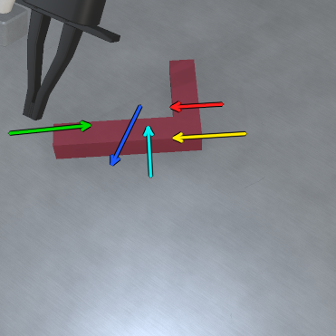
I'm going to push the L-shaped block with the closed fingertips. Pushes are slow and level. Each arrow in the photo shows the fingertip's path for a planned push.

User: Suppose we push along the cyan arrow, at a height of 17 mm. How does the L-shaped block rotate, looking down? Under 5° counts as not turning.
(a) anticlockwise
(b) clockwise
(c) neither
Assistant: c
